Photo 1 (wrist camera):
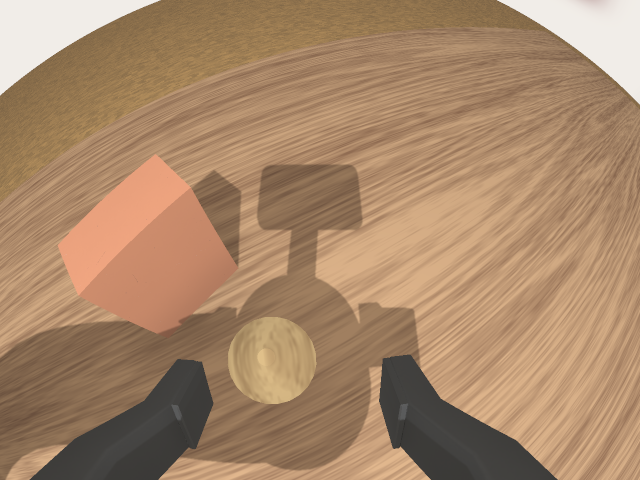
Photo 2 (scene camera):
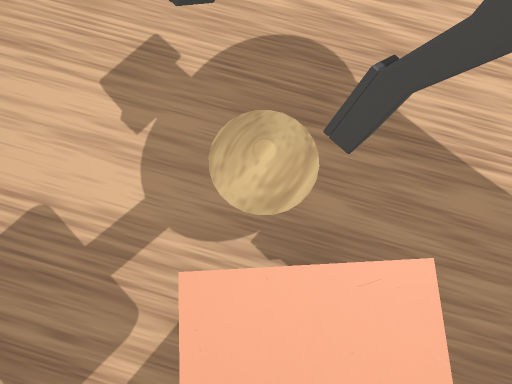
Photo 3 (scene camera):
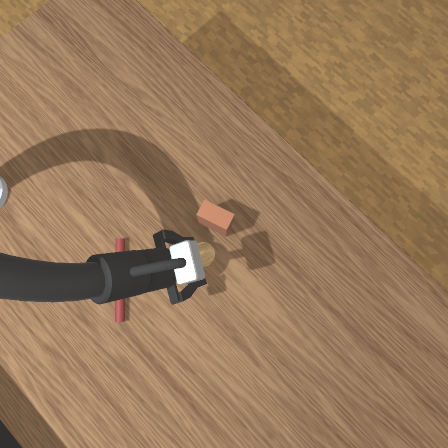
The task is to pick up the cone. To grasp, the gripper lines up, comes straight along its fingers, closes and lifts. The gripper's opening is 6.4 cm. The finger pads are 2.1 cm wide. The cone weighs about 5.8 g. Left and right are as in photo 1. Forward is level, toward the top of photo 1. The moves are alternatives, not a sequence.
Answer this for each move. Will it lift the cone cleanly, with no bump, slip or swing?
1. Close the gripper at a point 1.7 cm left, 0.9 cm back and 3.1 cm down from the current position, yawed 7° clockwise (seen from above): No.
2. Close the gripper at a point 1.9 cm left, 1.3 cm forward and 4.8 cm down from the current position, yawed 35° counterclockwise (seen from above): No.
